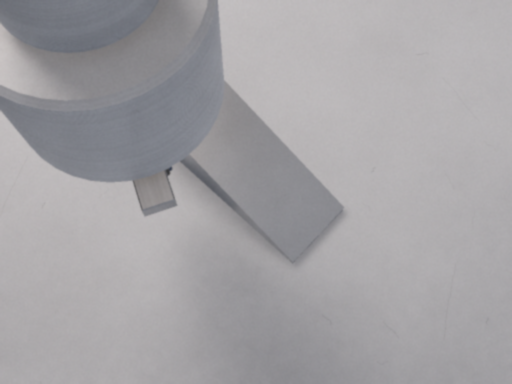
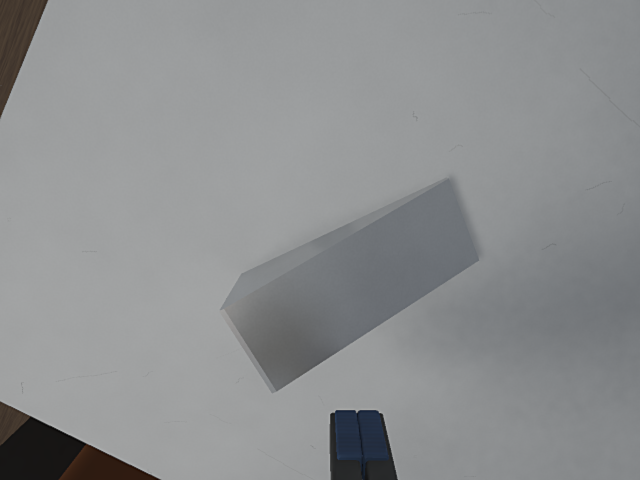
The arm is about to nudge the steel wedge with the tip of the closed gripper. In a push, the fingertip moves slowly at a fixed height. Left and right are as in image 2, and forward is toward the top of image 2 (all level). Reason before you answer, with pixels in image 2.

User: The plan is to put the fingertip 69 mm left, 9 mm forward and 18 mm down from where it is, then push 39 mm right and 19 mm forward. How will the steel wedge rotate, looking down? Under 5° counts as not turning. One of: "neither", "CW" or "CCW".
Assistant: Center of mass: [331, 289]
Path: [177, 373] to [273, 331]
The line of the push goes through the center of mass.
That leaves almost no lever to turn it.
Answer: neither
